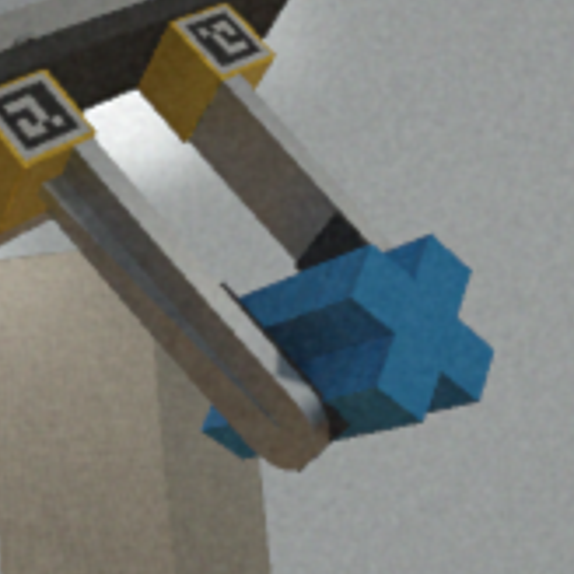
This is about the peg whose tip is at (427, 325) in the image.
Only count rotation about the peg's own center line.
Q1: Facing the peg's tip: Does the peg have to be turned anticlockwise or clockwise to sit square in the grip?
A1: clockwise
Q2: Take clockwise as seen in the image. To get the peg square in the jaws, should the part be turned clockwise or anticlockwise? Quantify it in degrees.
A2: 28 degrees clockwise
